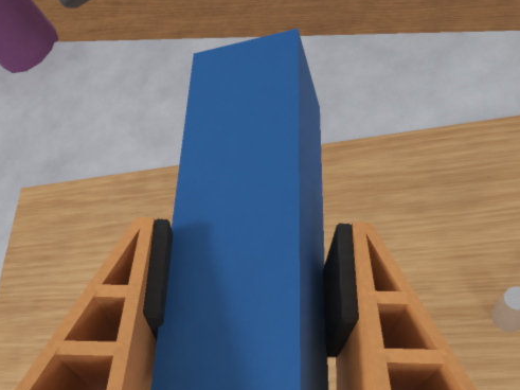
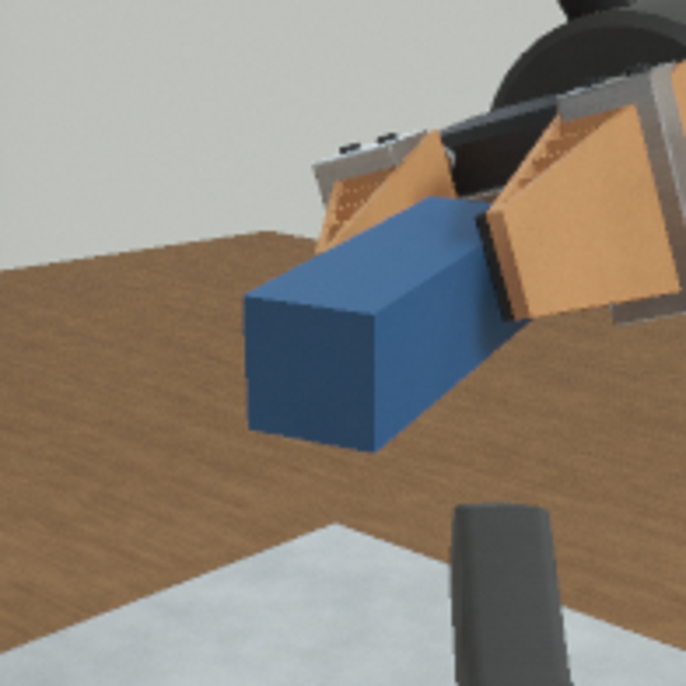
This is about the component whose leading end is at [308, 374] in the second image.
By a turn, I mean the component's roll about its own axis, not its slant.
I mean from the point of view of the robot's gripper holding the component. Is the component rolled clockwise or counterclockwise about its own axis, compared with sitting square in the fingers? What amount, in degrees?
counterclockwise, 18°
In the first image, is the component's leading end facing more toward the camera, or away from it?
away
